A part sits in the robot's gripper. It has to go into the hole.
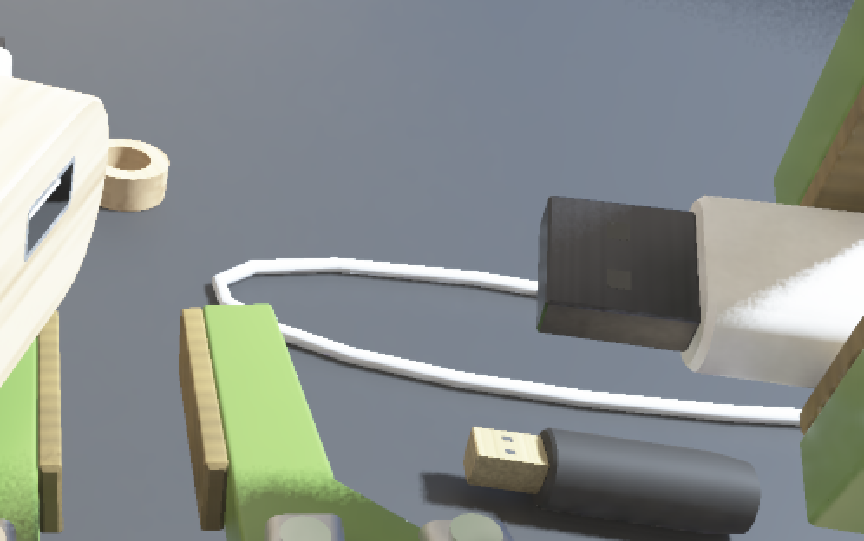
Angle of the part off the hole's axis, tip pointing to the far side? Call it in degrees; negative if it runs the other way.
-3

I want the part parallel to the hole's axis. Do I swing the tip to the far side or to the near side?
Far side

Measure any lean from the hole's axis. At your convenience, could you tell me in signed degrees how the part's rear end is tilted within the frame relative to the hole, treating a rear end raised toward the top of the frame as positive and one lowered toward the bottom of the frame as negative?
+7°

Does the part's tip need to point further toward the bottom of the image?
No

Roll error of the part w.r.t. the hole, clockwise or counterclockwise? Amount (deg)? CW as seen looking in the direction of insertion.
Counterclockwise, 22 degrees

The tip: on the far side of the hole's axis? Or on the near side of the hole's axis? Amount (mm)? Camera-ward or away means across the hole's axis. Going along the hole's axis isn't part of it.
Near side, 3 mm
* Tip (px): (542, 262)
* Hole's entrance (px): (50, 207)
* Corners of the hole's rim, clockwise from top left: (73, 161), (69, 202), (25, 256), (29, 213)
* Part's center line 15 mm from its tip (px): (729, 285)
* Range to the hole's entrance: 13.4 cm
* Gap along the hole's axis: 45 mm
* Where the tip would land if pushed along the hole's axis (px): (56, 146)
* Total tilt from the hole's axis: 8 degrees
